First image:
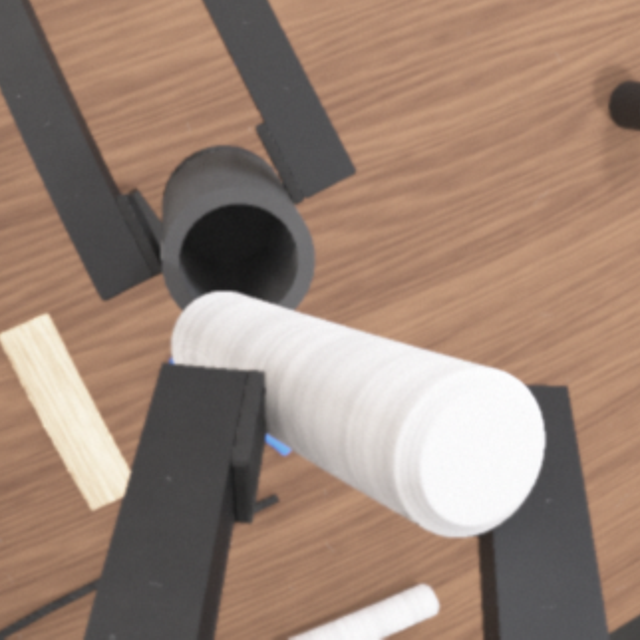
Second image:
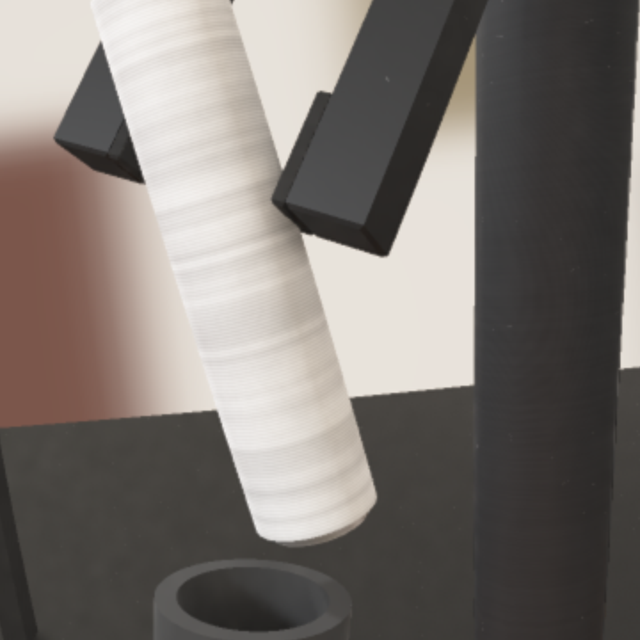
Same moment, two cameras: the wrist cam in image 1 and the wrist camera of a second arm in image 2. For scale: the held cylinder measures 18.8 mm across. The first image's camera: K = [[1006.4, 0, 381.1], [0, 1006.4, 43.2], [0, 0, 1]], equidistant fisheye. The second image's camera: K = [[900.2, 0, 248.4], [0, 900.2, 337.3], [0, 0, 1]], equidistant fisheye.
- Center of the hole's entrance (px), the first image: (238, 261)
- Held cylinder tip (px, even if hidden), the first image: (219, 342)
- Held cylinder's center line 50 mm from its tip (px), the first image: (340, 398)
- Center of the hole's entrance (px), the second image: (253, 596)
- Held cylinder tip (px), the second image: (319, 523)
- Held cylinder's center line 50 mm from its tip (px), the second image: (221, 200)
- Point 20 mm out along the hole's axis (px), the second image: (258, 464)
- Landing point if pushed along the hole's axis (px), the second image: (316, 573)
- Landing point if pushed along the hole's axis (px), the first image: (216, 326)
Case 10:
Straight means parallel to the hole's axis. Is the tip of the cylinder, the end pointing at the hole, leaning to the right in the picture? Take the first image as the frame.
No
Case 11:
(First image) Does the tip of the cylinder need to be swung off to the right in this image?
Yes.
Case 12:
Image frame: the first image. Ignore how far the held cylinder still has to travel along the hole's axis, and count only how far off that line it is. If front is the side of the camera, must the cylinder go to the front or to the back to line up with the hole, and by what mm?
To the front, 11.5 mm.
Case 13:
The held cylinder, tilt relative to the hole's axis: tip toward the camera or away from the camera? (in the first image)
Away
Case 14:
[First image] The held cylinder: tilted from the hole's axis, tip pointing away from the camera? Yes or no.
Yes
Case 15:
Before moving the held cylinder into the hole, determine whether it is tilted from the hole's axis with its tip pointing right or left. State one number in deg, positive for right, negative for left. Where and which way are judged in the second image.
+19
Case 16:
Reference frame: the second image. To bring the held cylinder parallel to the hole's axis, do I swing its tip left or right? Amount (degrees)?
Left, 19°
